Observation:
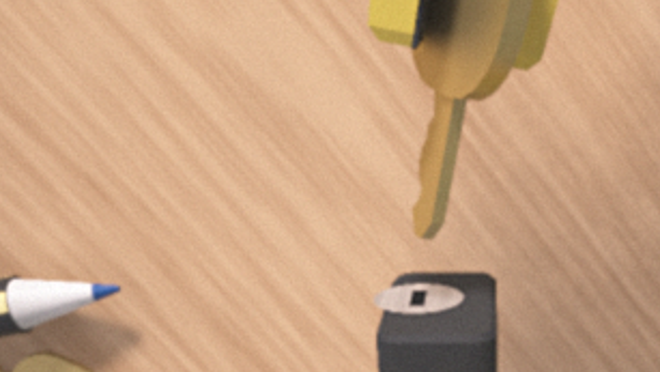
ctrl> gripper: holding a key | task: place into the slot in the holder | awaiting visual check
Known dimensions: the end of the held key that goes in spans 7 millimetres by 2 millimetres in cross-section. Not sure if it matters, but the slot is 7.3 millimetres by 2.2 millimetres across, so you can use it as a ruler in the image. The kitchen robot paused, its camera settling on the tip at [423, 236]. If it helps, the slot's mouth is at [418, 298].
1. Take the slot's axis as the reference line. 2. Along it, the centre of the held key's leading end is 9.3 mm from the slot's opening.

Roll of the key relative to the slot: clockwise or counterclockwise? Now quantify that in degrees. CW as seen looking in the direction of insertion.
27.4° counterclockwise

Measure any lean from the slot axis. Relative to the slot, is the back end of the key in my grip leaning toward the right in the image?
Yes

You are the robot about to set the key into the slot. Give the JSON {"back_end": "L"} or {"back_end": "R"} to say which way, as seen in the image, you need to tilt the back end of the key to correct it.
{"back_end": "L"}

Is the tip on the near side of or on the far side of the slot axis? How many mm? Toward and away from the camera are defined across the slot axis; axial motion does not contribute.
1.4 mm to the near side

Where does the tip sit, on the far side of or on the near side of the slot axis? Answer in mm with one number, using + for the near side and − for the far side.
1.4

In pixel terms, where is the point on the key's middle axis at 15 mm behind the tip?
[443, 125]

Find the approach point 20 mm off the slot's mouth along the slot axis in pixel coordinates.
[413, 155]

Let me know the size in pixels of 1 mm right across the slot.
6.9

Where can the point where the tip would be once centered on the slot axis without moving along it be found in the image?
[416, 234]

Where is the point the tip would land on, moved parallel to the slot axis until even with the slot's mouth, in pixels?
[425, 301]

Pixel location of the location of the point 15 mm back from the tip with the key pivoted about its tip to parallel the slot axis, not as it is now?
[419, 123]
